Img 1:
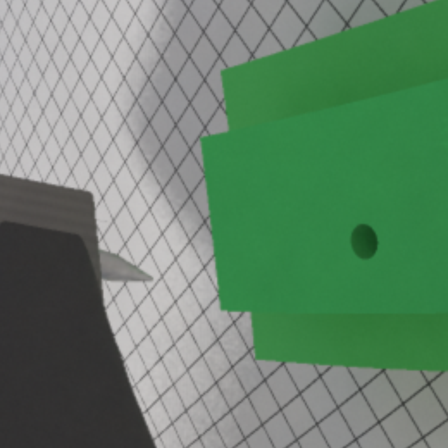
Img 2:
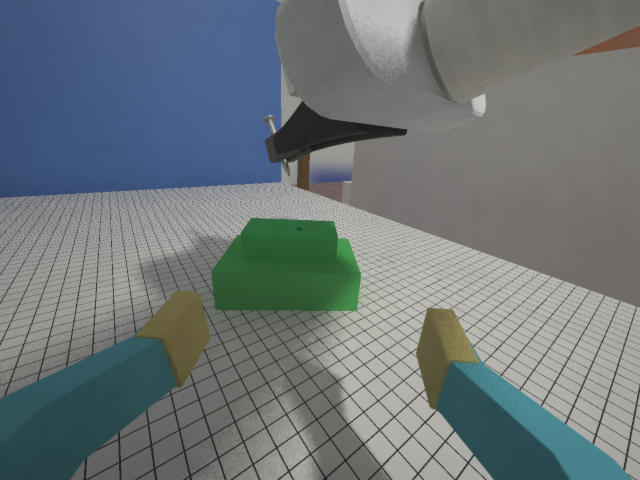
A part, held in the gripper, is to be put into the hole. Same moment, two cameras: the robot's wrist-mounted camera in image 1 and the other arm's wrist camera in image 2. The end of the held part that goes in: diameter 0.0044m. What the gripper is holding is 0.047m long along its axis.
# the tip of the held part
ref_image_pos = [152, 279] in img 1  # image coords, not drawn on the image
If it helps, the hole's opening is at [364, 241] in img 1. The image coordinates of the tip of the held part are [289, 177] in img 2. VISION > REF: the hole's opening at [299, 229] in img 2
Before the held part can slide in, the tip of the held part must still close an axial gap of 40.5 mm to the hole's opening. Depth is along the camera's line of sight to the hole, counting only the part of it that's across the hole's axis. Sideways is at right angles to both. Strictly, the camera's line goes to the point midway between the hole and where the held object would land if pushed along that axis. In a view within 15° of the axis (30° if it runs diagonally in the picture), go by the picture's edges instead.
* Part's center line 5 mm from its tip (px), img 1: [122, 270]
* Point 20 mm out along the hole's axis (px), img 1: [283, 261]
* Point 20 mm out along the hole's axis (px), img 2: [299, 204]
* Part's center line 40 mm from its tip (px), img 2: [272, 127]
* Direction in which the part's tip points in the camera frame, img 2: [0.34, 0.94, -0.05]
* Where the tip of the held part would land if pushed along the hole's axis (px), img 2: [289, 228]
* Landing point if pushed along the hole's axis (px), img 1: [332, 240]
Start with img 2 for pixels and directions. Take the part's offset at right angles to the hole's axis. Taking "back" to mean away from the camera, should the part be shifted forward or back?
forward
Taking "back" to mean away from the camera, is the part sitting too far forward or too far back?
too far back
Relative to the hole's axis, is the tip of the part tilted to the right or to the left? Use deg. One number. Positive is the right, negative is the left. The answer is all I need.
20
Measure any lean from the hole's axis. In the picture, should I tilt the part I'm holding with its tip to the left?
Yes
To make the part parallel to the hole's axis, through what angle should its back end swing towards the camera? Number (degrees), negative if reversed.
27
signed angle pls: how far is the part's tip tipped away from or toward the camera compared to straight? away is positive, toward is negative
-27°
